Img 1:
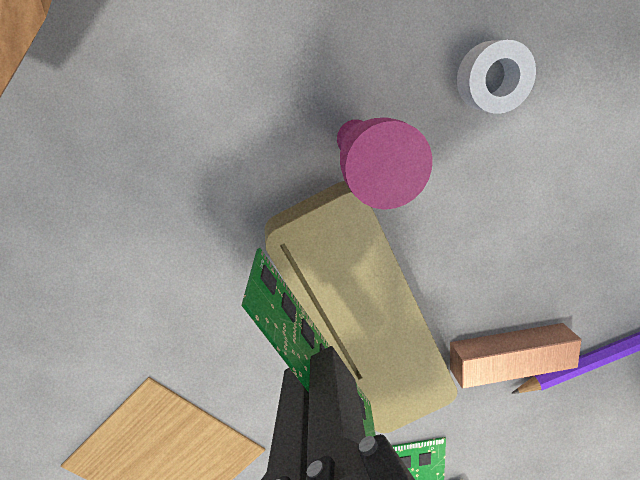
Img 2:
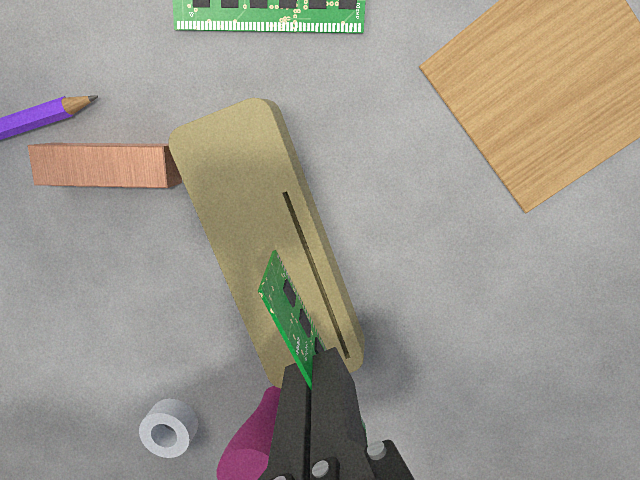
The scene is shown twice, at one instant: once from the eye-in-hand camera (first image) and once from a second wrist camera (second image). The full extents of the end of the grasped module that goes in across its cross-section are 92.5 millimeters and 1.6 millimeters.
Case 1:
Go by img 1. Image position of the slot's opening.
[324, 316]
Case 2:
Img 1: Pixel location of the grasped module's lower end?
[318, 331]
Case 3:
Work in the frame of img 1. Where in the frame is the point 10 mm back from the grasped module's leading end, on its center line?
[318, 345]
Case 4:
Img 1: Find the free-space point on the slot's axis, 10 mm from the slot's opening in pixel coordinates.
[327, 327]
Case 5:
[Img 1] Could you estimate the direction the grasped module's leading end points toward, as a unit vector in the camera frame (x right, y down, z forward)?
[-0.02, -0.38, 0.92]
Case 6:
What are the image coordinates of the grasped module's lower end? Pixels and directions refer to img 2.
[321, 342]
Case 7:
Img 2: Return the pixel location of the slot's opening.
[317, 279]
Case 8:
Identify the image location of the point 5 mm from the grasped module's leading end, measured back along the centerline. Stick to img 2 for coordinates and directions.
[321, 347]
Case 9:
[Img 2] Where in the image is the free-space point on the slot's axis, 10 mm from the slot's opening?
[315, 286]
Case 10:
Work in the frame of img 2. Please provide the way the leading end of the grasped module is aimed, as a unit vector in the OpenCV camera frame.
[0.01, -0.27, 0.96]
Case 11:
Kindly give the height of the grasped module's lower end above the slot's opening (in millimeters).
36 mm
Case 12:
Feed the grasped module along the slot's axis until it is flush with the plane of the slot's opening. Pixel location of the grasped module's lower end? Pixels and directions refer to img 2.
[329, 308]
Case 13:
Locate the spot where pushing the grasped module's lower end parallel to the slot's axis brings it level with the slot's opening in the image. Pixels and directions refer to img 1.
[309, 292]
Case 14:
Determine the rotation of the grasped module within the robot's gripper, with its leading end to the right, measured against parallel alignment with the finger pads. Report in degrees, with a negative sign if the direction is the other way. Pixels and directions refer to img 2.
-0.9
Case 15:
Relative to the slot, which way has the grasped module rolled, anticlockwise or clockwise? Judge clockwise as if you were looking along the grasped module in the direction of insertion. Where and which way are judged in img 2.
Anticlockwise
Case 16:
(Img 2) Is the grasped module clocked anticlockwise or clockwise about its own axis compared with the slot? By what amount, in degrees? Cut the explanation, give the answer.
Anticlockwise, 4.7 degrees
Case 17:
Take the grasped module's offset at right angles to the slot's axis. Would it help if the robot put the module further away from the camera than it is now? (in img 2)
No
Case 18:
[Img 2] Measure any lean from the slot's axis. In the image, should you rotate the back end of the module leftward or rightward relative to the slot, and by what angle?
Leftward, 6.4°
